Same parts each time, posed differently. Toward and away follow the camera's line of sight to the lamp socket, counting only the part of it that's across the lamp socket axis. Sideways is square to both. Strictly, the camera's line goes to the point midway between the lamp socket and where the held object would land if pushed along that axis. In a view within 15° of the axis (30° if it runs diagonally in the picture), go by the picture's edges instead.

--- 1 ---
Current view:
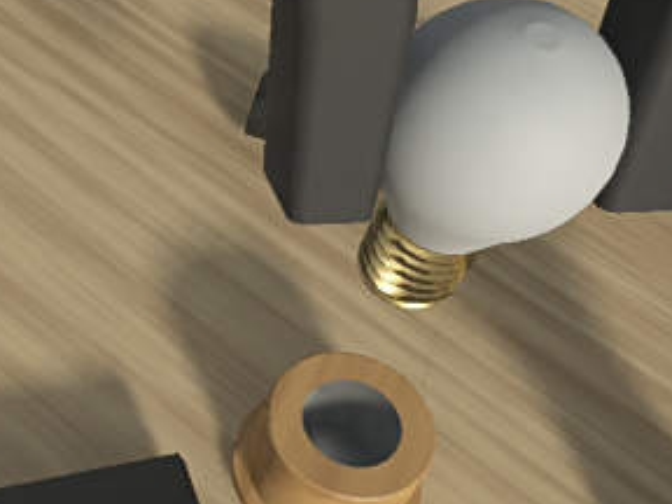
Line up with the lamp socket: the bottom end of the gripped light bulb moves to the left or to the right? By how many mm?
3.1 mm right

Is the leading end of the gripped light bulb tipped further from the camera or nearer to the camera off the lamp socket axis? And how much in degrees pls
2.6° further

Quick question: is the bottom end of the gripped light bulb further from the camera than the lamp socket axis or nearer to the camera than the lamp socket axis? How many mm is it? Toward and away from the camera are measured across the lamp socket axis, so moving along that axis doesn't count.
4.4 mm further
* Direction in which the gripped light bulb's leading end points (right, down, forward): [-0.05, 0.50, 0.87]

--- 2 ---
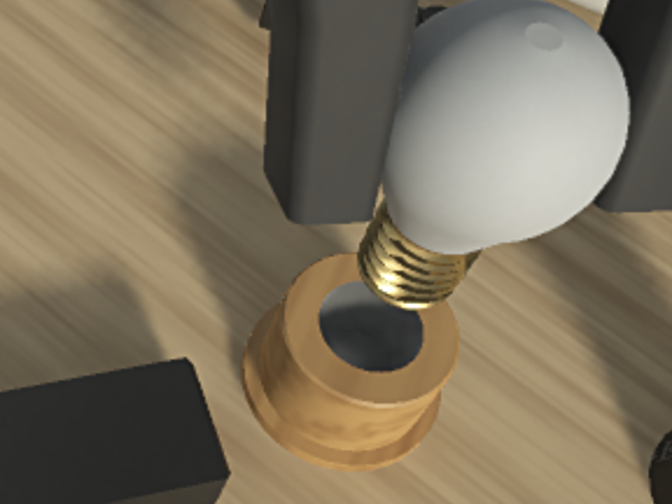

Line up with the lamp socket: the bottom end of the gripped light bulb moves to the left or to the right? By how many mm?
0.0 mm

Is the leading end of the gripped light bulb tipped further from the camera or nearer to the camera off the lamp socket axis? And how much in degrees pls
0.0°

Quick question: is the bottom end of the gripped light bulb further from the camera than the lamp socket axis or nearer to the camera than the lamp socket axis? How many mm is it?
0.0 mm
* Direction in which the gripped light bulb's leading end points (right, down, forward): [-0.05, 0.50, 0.87]

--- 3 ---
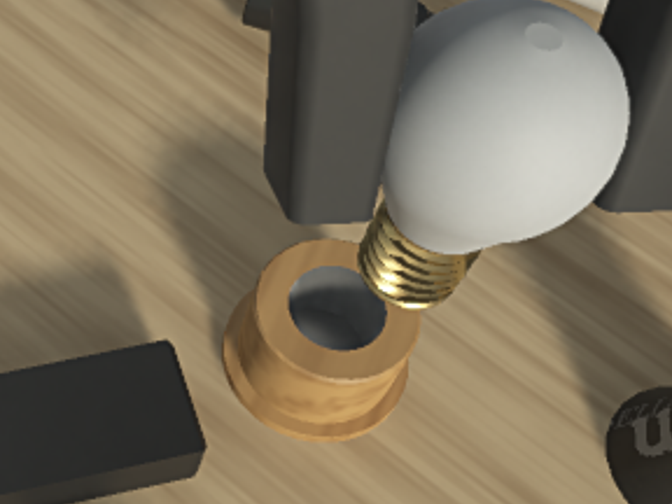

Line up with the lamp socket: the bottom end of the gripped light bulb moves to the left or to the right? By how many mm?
5.2 mm left

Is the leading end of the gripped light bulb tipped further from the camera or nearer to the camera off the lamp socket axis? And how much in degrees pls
2.1° nearer

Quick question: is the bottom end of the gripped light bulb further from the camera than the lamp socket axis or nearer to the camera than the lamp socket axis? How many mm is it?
5.7 mm nearer
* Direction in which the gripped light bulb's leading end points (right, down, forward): [-0.05, 0.50, 0.87]

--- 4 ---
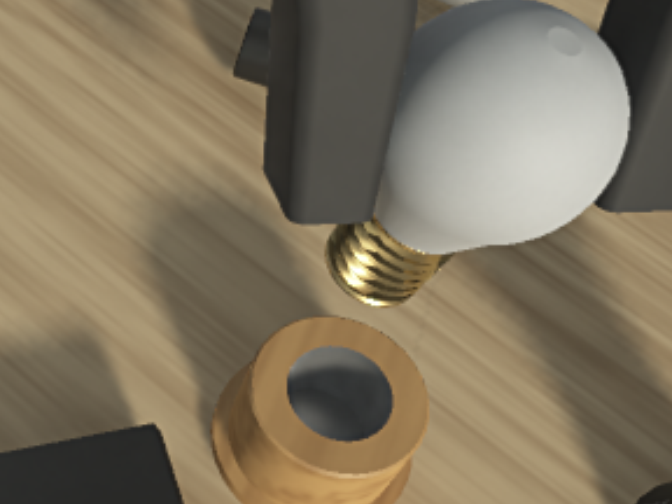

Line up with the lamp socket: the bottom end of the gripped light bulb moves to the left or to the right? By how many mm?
4.3 mm right

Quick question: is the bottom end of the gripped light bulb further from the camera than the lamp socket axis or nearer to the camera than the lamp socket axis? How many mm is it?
6.9 mm further
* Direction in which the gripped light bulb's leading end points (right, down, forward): [-0.21, 0.48, 0.85]

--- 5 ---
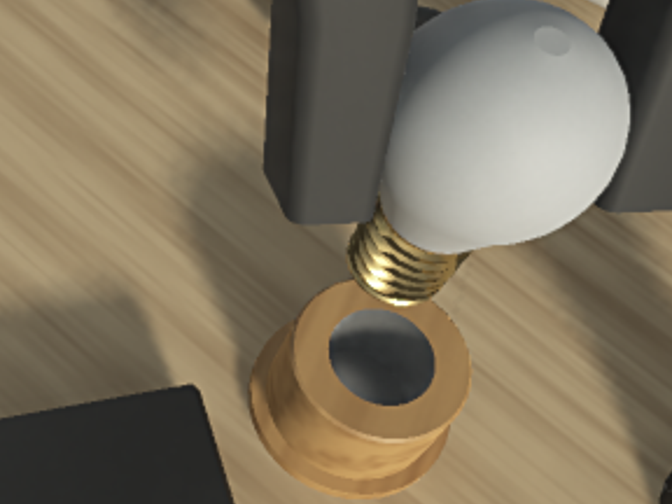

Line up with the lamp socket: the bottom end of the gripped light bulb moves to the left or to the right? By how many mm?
4.9 mm right

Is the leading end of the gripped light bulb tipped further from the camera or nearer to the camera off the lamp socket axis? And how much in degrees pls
2.9° nearer

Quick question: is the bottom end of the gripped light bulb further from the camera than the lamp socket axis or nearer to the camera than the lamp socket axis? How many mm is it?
3.5 mm further
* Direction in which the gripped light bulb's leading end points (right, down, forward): [-0.10, 0.47, 0.88]

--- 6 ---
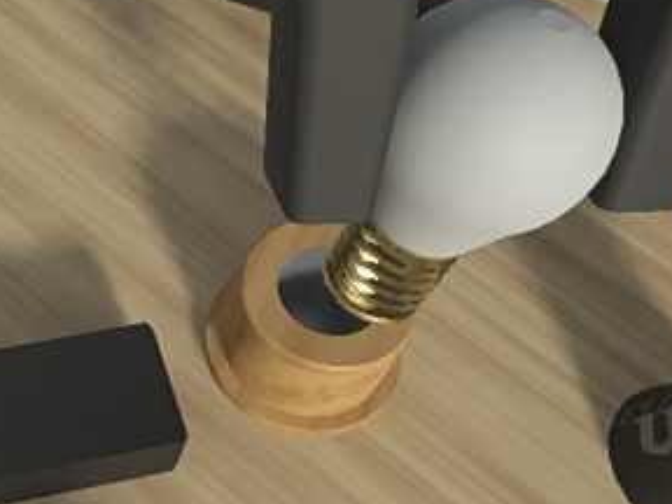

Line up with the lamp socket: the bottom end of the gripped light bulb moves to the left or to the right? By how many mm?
3.8 mm left

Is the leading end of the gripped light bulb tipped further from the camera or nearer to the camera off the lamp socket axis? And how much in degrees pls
12.6° nearer

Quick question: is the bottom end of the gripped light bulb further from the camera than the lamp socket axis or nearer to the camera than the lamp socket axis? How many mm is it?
5.8 mm nearer
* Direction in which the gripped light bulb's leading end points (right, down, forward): [-0.23, 0.60, 0.76]
